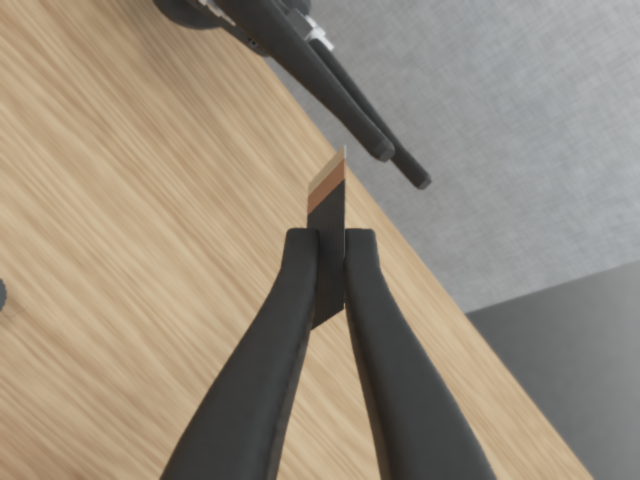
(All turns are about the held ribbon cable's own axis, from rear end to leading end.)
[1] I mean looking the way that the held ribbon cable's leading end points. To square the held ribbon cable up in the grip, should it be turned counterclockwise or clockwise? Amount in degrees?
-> 30 deg counterclockwise
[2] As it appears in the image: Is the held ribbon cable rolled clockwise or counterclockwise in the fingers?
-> clockwise
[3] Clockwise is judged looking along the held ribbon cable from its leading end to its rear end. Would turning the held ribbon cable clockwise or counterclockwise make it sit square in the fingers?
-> clockwise
